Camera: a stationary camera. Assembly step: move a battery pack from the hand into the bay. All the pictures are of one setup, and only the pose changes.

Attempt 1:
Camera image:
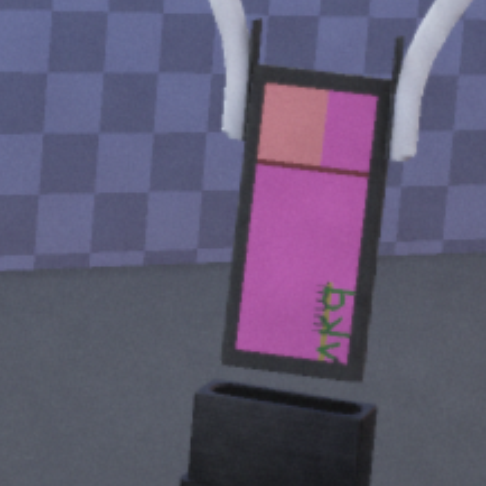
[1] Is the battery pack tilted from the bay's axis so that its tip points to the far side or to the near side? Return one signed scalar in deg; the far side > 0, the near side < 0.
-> -6
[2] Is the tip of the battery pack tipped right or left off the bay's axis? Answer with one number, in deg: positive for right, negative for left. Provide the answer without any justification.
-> -1
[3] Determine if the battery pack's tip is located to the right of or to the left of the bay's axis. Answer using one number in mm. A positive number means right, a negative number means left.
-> 1
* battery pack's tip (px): [291, 371]

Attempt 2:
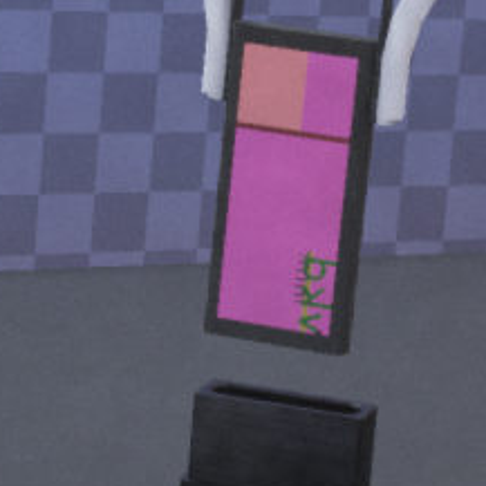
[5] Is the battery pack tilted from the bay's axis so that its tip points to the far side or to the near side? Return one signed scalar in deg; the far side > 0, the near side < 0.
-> 0
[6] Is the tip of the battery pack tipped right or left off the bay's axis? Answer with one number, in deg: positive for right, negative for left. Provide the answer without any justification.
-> -1
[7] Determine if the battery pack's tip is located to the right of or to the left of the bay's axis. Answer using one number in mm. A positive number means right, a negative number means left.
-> -4
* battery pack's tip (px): [276, 340]

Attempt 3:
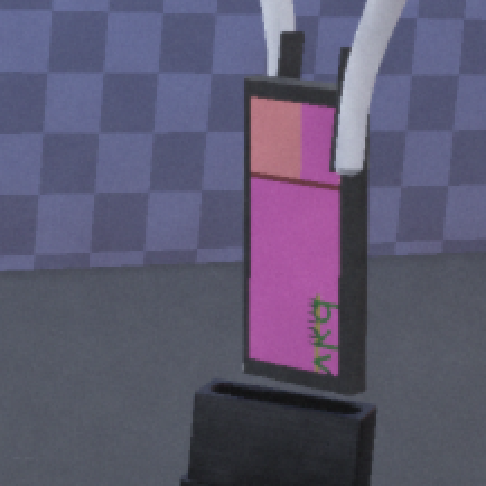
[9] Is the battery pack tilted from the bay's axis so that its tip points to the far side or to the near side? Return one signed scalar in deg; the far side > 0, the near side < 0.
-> 1
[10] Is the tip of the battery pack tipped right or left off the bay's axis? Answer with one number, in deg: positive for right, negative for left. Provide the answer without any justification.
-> 4
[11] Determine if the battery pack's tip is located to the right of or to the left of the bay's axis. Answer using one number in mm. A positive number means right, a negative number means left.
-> 4
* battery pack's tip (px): [303, 380]

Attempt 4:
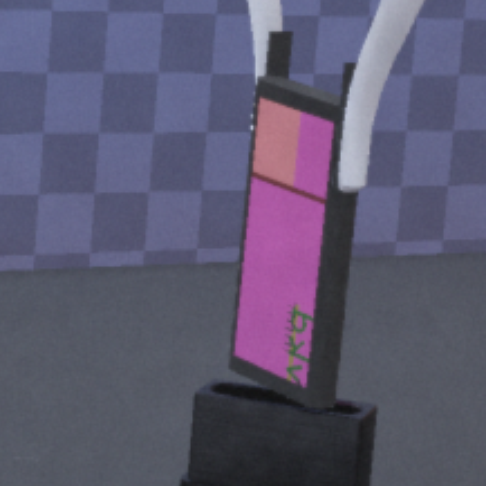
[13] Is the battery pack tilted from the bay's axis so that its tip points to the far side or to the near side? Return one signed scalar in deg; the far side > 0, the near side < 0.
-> 3
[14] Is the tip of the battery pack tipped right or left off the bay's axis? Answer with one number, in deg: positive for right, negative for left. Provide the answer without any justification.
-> -1
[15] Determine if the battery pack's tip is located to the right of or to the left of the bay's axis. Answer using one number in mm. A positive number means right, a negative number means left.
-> -2
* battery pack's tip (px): [280, 385]

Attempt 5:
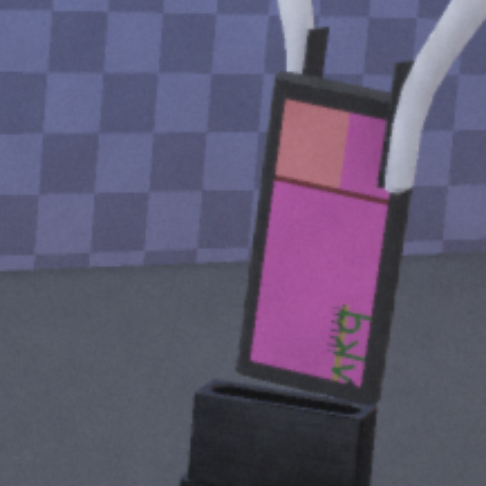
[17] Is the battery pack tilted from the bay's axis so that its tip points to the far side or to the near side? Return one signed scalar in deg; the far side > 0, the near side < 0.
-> 8
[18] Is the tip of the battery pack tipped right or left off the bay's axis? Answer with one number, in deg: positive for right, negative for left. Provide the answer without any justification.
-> -3
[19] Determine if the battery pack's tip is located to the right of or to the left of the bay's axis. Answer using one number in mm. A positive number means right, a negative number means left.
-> 6
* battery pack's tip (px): [307, 384]

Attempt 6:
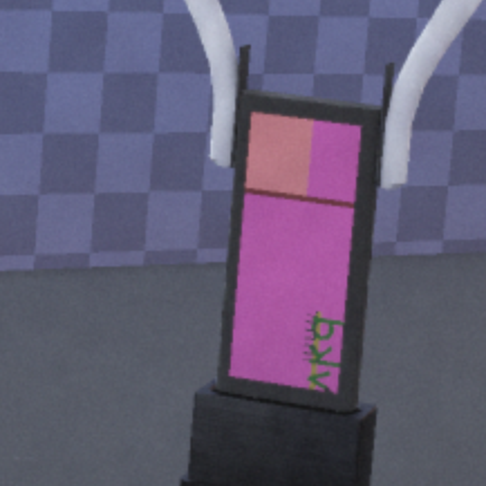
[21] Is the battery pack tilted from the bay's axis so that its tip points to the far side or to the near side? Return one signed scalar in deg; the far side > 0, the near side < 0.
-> 0
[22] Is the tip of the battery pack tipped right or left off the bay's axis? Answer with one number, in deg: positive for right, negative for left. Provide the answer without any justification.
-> 0
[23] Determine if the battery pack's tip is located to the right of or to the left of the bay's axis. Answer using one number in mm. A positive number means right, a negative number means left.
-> 0
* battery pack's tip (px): [286, 397]

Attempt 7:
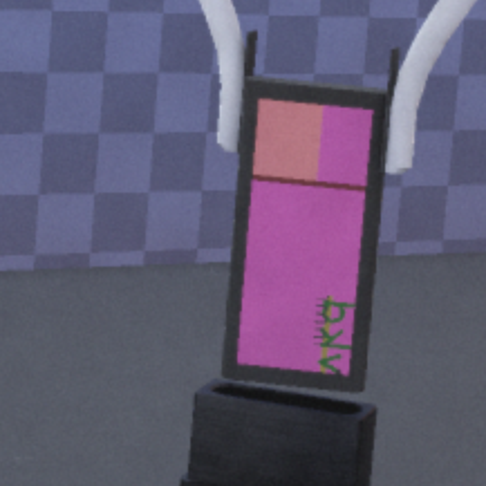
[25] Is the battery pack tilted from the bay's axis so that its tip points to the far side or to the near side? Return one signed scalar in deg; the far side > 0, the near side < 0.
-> 0
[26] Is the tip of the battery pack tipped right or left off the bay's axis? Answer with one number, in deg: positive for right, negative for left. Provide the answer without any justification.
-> 0
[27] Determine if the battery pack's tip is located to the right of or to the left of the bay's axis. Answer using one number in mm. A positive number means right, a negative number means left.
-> 1
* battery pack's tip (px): [292, 382]

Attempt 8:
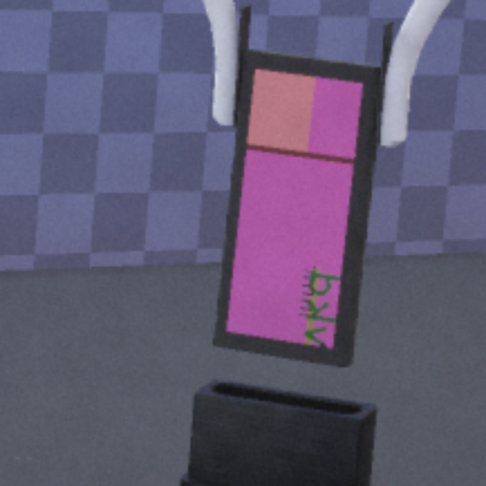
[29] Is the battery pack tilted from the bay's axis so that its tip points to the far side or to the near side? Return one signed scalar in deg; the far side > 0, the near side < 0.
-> -3
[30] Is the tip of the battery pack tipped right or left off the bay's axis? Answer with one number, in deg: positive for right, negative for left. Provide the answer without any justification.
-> -1
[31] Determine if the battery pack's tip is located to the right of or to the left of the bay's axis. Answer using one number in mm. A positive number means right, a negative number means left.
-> -2
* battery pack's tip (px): [282, 354]
